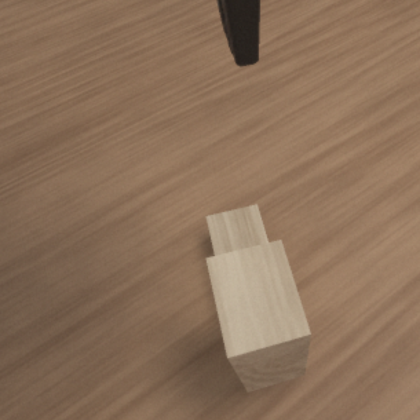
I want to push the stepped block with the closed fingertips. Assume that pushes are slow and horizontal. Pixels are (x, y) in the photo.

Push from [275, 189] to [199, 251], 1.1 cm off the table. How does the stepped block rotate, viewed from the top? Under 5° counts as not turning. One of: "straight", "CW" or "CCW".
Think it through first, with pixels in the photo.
In the photo, it goes mostly left.
The center of mass is at [257, 305]. Projected to the push's height, it's at [259, 317].
The push's line passes above the center of mass.
Pushing left, above the center of mass, turns it counterclockwise.
Answer: CCW
